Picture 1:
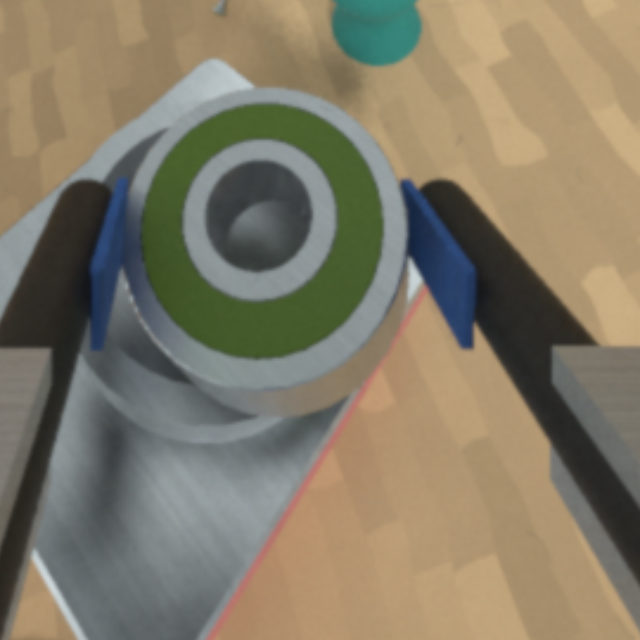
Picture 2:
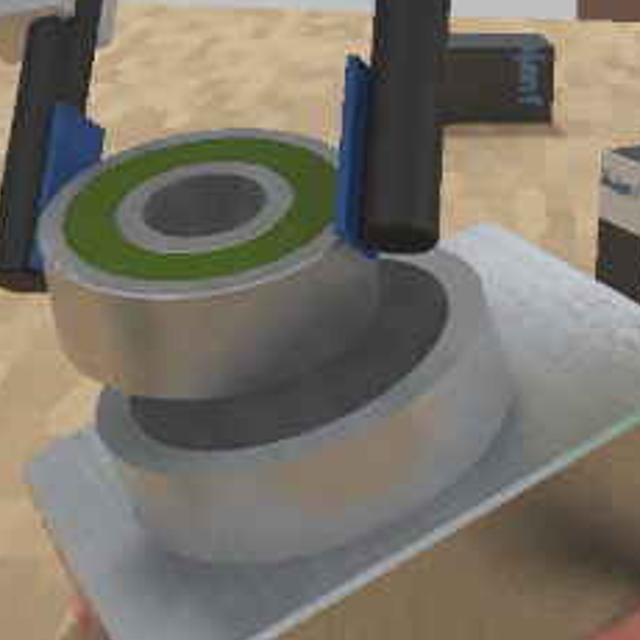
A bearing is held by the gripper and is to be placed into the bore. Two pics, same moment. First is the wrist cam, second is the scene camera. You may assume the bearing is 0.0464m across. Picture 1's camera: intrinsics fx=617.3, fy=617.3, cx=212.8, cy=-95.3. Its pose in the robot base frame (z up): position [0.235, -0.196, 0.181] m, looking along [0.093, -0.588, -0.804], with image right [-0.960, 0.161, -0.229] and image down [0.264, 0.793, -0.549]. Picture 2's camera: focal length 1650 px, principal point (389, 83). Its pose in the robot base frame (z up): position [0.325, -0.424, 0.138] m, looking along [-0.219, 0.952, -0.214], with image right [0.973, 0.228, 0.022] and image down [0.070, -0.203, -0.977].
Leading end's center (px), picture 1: (273, 251)
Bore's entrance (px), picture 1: (207, 233)
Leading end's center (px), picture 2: (219, 301)
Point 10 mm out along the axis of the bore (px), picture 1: (207, 210)
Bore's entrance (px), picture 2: (288, 347)
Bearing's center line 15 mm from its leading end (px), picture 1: (258, 215)
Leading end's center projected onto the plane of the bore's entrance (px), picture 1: (270, 262)
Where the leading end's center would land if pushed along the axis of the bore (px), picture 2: (231, 332)
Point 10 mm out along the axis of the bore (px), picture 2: (265, 286)
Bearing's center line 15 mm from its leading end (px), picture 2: (205, 211)
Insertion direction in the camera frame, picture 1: [-0.01, 0.76, 0.65]

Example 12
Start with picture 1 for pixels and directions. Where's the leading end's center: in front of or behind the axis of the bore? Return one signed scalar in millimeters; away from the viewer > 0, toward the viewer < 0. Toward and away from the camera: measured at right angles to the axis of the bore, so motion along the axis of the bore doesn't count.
-3.4
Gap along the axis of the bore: 5.4 mm
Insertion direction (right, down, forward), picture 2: [0.30, 0.89, 0.35]

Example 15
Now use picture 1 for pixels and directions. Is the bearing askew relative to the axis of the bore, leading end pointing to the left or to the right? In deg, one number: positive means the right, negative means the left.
13

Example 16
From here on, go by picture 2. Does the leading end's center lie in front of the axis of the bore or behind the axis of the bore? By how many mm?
Behind, 10.8 mm

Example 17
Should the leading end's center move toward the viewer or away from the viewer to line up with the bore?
Toward
